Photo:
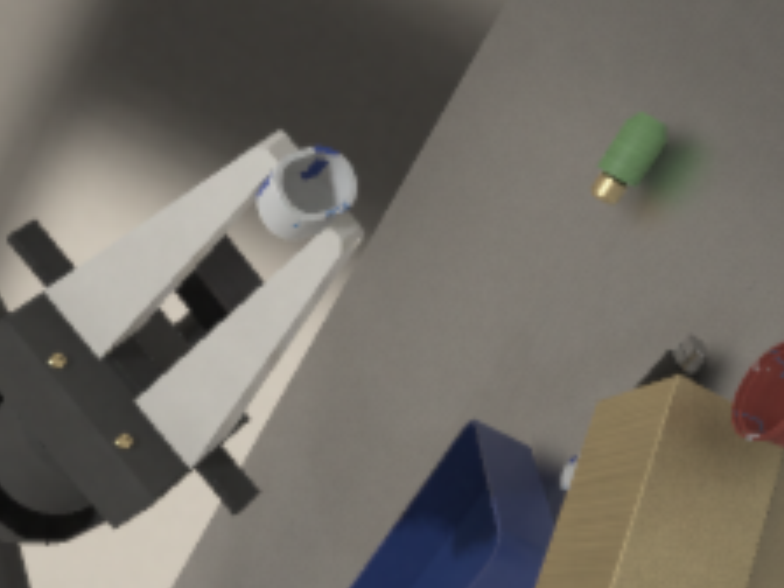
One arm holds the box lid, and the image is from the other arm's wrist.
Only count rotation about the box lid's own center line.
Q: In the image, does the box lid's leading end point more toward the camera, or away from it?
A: toward

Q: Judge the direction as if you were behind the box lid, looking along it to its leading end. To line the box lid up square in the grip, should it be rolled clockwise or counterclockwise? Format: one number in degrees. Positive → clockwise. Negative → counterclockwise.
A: 16.0
